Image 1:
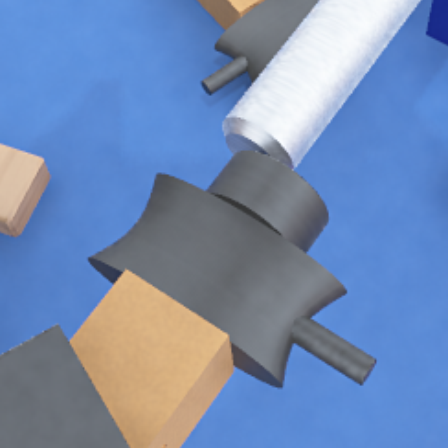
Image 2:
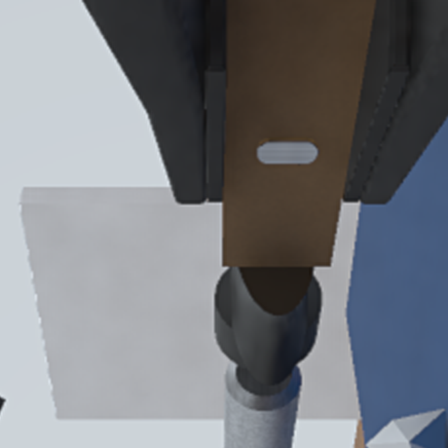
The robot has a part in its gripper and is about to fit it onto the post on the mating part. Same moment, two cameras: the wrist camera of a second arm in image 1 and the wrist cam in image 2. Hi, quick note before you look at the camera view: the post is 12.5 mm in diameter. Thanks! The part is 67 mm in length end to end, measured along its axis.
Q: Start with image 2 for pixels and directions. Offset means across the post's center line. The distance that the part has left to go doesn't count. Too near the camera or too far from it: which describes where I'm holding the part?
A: Too far from it.
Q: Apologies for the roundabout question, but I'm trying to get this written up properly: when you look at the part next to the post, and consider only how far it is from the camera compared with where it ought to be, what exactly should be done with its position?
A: Move it closer to the camera
